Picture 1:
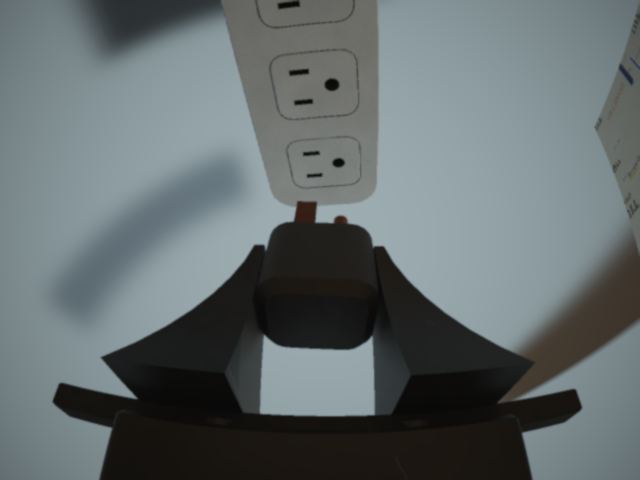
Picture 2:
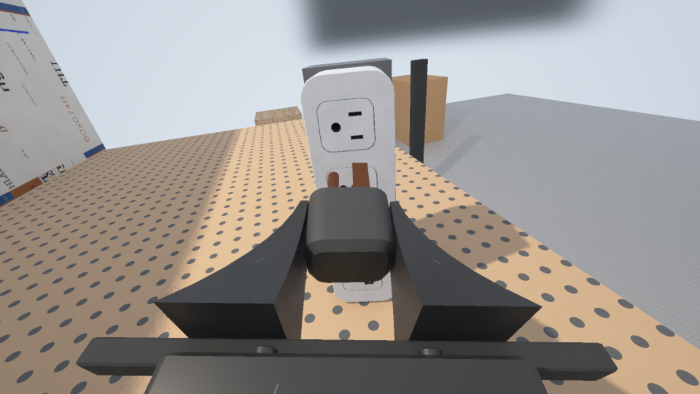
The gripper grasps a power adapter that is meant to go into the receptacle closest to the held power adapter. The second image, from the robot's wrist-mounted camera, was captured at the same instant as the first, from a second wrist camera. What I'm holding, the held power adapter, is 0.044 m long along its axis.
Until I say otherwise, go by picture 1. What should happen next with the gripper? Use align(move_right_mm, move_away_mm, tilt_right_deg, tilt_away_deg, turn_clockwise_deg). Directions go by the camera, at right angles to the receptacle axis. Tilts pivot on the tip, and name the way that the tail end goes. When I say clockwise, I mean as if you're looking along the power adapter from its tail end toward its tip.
align(1.3, 10.7, 2, 17, -6)
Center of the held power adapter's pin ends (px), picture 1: x=322, y=219
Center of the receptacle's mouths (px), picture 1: x=324, y=163
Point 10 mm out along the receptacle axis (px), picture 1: x=325, y=180
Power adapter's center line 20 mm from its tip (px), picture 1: x=320, y=258
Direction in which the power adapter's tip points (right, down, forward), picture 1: [0.04, -0.59, 0.80]
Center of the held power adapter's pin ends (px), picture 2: x=347, y=174
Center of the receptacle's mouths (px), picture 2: x=346, y=126
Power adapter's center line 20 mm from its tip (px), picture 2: x=348, y=209
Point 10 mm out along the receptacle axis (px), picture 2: x=346, y=131
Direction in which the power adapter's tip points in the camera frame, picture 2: [-0.03, -0.73, 0.69]
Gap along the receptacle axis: 40.0 mm
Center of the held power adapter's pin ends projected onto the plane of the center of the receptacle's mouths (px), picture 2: x=349, y=145
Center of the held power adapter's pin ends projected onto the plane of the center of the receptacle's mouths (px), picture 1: x=321, y=144
